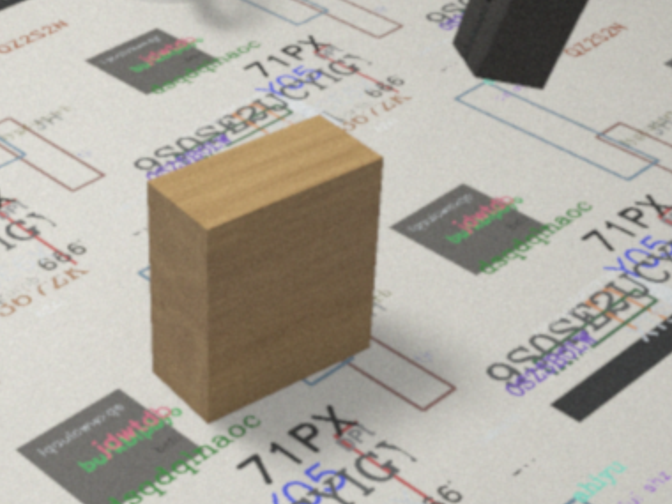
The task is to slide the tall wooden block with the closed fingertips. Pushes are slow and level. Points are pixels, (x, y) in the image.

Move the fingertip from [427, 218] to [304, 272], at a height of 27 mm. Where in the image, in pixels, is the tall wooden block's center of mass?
[264, 268]

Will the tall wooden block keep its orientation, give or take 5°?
Yes.
